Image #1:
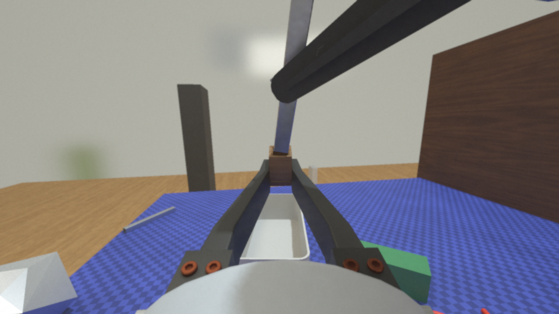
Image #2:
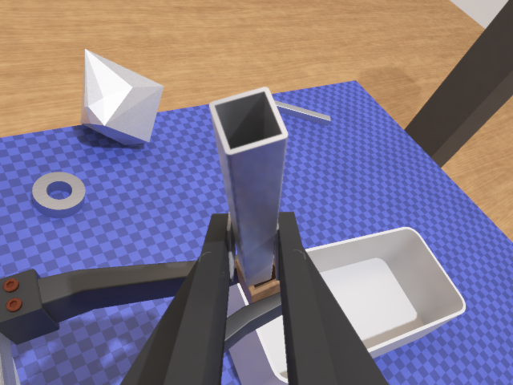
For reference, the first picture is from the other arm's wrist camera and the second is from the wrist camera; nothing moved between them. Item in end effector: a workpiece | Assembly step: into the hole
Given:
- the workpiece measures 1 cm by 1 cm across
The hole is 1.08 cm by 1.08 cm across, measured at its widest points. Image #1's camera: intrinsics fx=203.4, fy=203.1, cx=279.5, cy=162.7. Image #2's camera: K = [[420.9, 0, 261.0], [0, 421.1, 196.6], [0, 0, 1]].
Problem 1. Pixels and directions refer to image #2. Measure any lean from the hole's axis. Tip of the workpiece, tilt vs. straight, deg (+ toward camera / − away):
-8°
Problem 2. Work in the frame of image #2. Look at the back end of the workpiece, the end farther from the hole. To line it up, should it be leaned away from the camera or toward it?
Away
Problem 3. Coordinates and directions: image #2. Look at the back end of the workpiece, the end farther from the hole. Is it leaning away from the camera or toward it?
Toward it
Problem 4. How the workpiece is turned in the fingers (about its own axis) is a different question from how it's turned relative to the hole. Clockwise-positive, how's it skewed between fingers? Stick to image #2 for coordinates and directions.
-18°
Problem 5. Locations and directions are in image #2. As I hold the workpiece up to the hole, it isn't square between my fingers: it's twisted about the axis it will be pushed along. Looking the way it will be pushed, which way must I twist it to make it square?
Clockwise
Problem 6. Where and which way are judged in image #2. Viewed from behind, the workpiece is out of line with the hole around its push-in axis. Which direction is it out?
Clockwise
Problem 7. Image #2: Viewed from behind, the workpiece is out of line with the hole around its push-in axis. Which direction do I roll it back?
Counterclockwise
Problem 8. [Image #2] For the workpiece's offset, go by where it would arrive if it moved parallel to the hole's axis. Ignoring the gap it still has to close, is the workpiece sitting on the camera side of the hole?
Yes
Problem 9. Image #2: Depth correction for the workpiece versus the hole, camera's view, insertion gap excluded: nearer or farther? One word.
farther
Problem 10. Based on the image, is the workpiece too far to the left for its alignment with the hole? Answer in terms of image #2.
Yes
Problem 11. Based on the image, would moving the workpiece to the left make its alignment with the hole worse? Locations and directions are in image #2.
Yes
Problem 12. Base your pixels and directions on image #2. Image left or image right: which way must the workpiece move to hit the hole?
Image right
